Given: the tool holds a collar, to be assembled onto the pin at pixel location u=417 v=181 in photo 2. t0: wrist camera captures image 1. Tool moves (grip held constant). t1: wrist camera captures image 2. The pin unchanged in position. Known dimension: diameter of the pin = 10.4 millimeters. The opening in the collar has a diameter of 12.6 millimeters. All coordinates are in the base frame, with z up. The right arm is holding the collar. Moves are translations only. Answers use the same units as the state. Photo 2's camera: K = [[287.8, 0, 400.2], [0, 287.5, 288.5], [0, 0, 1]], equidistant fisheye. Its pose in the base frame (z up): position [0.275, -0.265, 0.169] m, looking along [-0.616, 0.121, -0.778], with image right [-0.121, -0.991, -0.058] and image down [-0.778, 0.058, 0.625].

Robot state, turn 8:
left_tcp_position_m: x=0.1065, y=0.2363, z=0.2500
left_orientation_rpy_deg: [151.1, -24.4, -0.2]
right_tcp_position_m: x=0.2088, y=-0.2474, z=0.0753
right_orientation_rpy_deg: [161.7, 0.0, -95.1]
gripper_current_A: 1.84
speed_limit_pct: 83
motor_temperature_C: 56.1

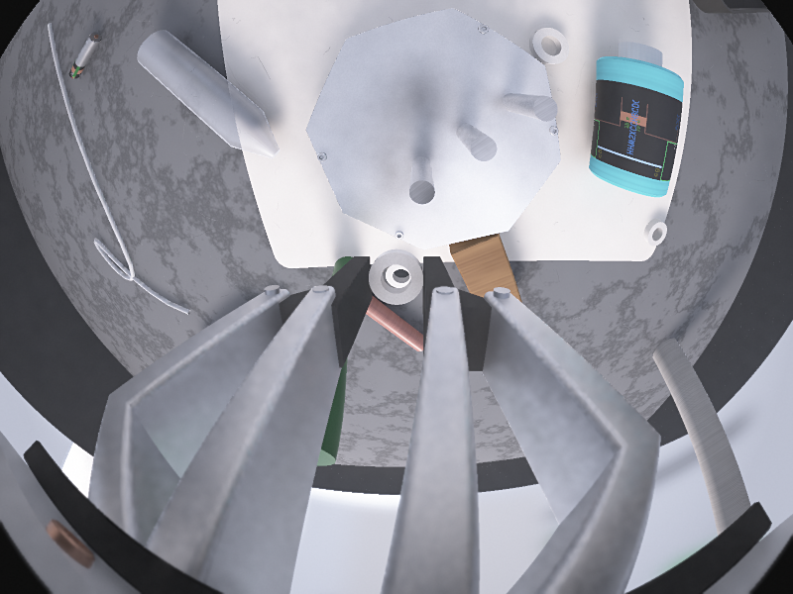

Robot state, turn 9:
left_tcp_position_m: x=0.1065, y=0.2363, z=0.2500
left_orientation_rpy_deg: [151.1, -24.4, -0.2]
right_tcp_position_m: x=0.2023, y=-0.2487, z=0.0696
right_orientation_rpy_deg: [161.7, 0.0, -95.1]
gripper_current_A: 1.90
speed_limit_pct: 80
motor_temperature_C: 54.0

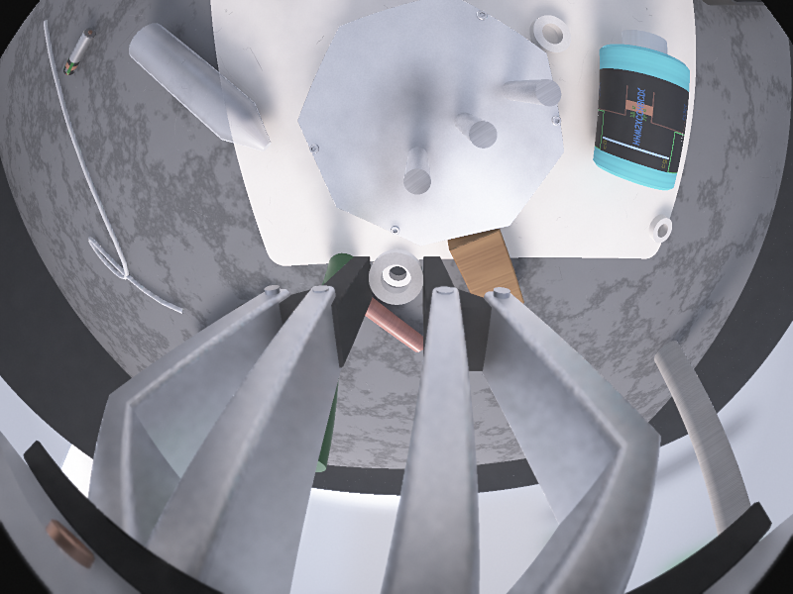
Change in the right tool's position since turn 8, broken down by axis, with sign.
x=-0.0065, y=-0.0013, z=-0.0057
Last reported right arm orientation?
[161.7, 0.0, -95.1]
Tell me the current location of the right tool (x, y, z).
x=0.2023, y=-0.2487, z=0.0696
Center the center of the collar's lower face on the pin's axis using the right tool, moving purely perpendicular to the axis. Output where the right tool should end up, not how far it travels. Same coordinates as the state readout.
x=0.2412, y=-0.2610, z=0.0696
